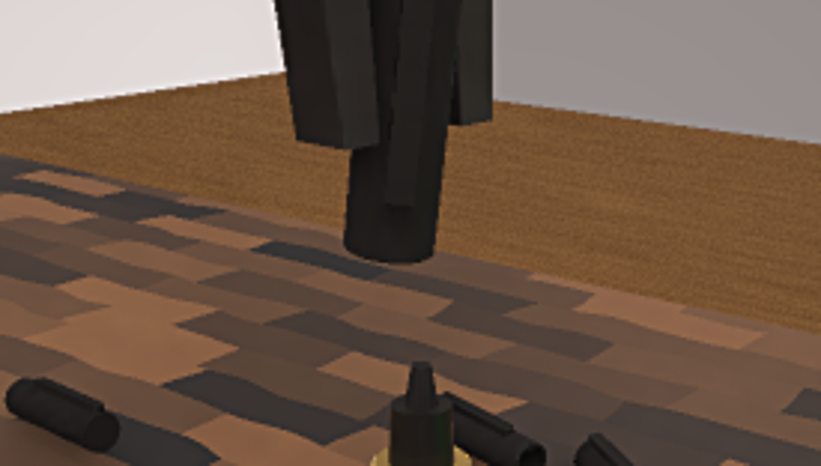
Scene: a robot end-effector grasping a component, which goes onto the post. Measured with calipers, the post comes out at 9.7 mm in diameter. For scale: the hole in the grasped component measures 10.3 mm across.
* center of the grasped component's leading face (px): (388, 249)
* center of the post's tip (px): (421, 364)
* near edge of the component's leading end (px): (388, 264)
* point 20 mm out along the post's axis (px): (420, 226)
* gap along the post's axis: 1.71 cm
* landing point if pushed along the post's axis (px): (390, 367)
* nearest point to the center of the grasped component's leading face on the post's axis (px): (421, 247)

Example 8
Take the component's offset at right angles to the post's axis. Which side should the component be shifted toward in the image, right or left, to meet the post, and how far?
Right, 4.4 mm

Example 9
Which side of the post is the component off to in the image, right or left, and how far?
Left, 4.4 mm

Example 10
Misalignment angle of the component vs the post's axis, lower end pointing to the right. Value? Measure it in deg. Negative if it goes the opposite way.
-6

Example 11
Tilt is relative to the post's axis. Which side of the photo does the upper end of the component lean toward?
The right.

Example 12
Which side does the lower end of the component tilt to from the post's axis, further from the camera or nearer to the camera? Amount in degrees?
further, 2 deg
